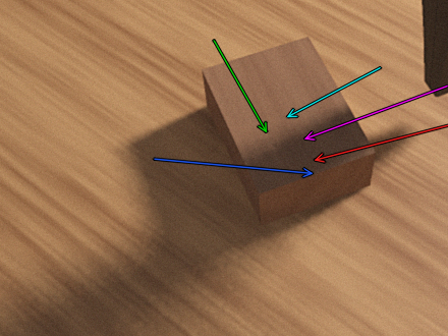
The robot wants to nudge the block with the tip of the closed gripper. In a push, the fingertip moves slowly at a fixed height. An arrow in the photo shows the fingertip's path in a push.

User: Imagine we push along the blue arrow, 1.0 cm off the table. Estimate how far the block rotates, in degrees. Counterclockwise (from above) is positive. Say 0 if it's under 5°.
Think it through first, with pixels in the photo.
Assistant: The push goes from (154, 159) to (311, 173).
In the photo, it goes mostly right.
The center of mass is at (285, 127).
The push's line passes below the center of mass.
Pushing right, below the center of mass, turns it counterclockwise.
Answer: 42
